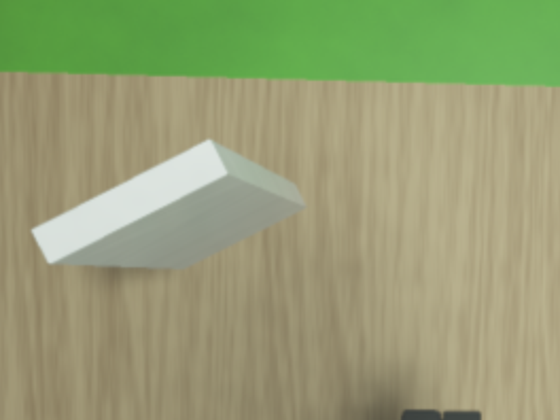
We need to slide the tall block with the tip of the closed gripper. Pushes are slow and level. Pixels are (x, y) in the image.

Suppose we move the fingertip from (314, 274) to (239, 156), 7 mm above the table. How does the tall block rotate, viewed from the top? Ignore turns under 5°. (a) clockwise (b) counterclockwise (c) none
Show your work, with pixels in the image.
In the image, it goes mostly up.
The center of mass is at (194, 216). Projected to the push's height, it's at (233, 225).
The push's line passes right of the center of mass.
Pushing up, right of the center of mass, turns it counterclockwise.
Answer: b
